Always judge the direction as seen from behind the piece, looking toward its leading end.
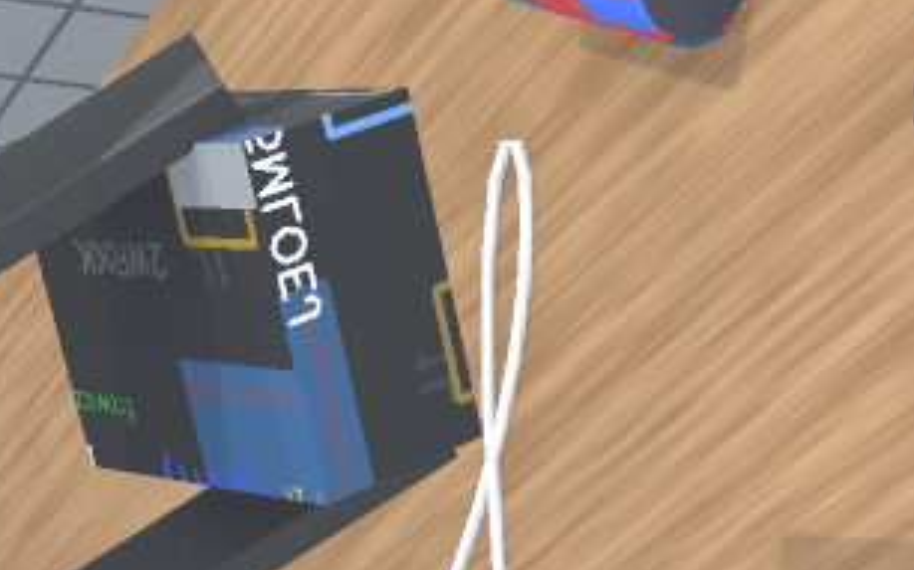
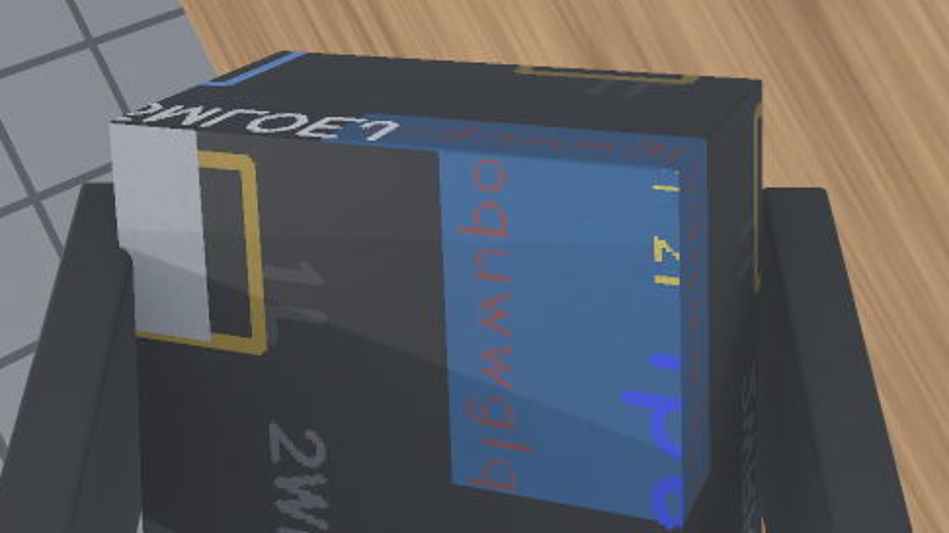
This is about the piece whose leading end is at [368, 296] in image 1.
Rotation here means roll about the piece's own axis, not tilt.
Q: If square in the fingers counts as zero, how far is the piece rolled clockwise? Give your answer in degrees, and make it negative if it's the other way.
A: -24

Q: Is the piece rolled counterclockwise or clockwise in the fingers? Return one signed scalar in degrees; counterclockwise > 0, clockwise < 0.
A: 24
